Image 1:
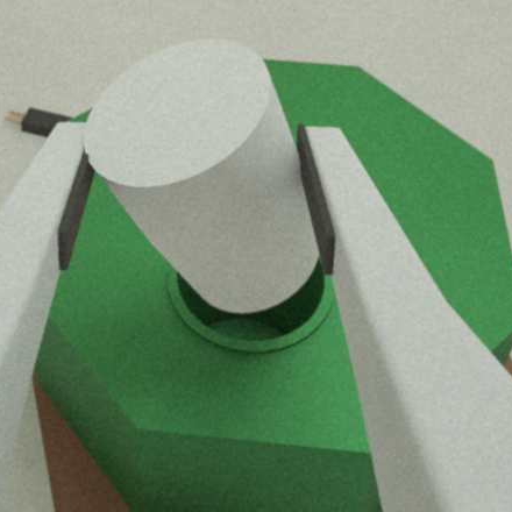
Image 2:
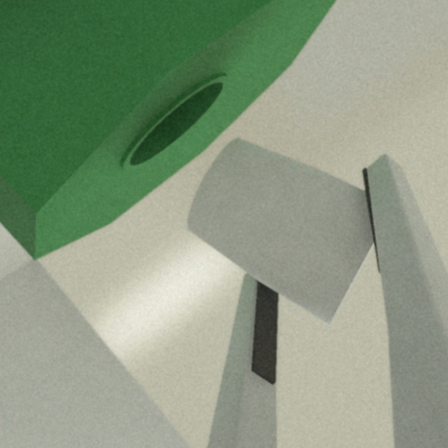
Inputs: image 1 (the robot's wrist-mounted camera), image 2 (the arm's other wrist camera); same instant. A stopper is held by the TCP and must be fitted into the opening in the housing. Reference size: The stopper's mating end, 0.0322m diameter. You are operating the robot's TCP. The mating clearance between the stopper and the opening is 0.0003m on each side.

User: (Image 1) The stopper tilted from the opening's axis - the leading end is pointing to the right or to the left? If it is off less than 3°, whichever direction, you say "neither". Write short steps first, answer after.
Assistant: Leading end at (254, 252)
30 mm back along its center line: (201, 155)
If it were straight, that would be at (263, 149)
The difference has a component of 61.4 px to the left
At about 5.61 px/mm, that's 61.4 / 5.61 = 10.9 mm
Its back end leans asin(10.9 / 30) = 21° that way, so its leading end points to the right
Answer: Right
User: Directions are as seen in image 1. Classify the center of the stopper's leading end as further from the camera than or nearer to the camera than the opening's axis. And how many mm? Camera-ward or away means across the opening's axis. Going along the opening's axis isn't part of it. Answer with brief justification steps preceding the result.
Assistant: Image 1: leading end at (254, 252), opening at (250, 275)
Image 2: leading end at (215, 185), opening at (177, 124)
Let g be the gap along the axis, d the offset away from image 1's camera, and s the offset to the right in image 1
s ≈ 0.3 mm
In image 1 it looks 4.4 mm out along the axis: 0.58 g + 0.81 d = 4.4
In image 2 it looks 17.7 mm out along the axis: 0.98 g + 0.18 d + 0.06 s = 17.7
Solving: g = 19.6 mm, d = -8.6 mm
Answer: Nearer, 8.6 mm
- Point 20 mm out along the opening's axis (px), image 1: (255, 217)
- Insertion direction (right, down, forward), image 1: [-0.01, 0.75, 0.66]
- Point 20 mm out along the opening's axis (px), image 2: (227, 180)
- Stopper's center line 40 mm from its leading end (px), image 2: (352, 259)
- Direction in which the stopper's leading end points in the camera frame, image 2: [-0.87, -0.48, 0.11]
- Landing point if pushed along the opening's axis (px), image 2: (164, 128)
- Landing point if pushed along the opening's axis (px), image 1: (249, 308)
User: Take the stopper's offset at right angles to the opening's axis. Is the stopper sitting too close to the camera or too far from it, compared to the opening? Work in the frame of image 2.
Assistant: Too close
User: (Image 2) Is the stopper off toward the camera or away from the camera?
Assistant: toward the camera
